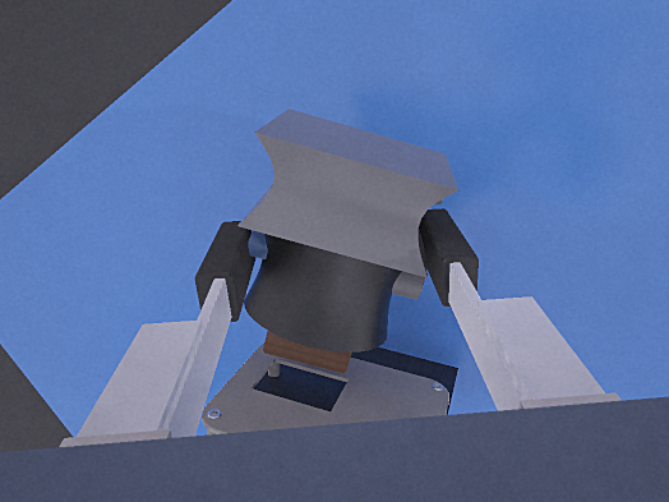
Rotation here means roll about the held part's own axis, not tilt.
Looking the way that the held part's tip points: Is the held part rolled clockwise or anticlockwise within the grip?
Clockwise
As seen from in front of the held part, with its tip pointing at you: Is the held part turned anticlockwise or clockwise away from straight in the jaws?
Anticlockwise
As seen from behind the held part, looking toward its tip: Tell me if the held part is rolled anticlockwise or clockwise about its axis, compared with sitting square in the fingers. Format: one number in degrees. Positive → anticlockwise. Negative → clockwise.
-8
